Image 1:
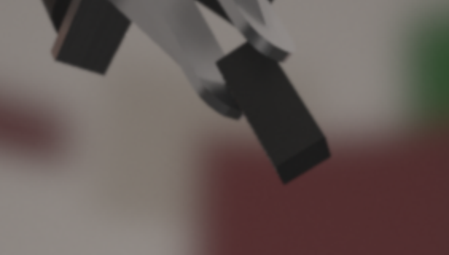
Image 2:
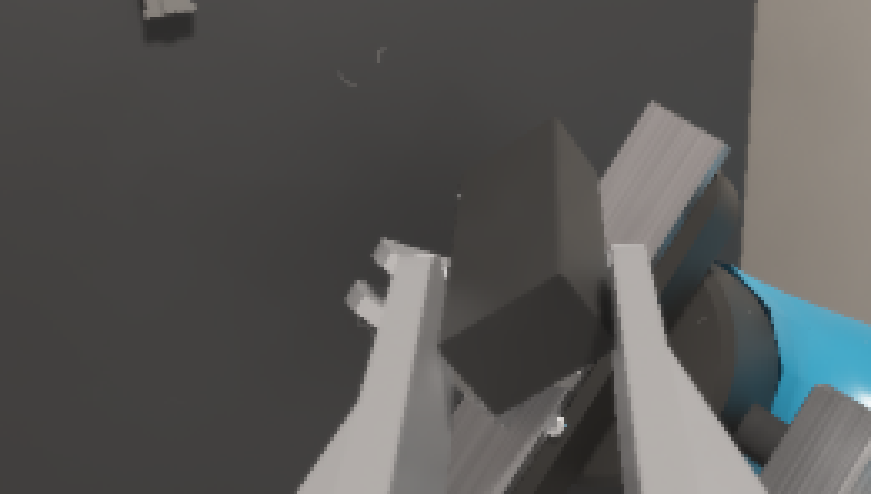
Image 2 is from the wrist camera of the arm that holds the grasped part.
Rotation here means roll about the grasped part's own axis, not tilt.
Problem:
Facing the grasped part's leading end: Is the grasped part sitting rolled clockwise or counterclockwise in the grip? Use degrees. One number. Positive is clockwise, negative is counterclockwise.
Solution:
31
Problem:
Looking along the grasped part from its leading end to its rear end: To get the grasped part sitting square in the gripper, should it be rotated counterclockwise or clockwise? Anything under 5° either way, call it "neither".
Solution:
counterclockwise
